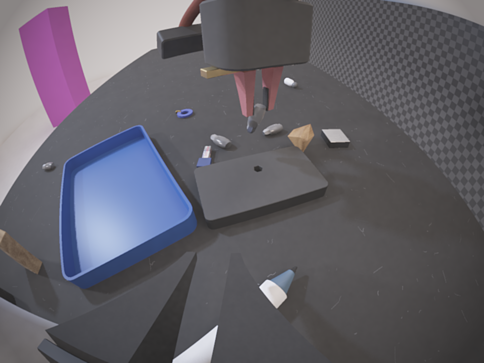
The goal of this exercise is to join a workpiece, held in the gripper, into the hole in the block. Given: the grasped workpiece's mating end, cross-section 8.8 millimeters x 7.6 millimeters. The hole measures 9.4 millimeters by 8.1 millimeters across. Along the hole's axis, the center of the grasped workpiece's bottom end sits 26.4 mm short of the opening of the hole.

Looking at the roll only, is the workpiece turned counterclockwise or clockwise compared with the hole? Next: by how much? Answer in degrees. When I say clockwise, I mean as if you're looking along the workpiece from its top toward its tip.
Unclear from this view: probably between 17° clockwise and 21° counterclockwise. A closer look or another angle would help.
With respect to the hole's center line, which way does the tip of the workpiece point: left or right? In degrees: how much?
20° left
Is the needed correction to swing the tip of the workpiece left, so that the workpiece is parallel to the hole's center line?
No
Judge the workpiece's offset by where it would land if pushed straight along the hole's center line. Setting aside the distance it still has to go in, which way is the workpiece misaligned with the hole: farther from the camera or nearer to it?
Farther
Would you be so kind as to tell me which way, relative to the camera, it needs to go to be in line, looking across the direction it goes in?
Toward the camera
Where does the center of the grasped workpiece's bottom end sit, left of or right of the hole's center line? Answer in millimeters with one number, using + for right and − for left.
-8
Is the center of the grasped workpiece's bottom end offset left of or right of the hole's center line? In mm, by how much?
8 mm left
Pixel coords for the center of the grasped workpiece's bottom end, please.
(249, 131)
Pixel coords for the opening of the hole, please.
(258, 168)
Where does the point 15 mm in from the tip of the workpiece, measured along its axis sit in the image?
(255, 119)
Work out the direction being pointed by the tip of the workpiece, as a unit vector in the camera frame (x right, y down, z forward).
[-0.32, 0.66, 0.68]
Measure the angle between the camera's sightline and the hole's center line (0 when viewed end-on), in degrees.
48
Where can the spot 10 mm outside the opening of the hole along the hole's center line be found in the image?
(258, 160)
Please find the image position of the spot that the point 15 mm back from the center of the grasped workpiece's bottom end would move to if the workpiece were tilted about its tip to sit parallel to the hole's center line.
(249, 118)
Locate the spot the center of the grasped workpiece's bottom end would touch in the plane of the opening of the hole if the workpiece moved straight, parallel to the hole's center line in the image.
(249, 153)
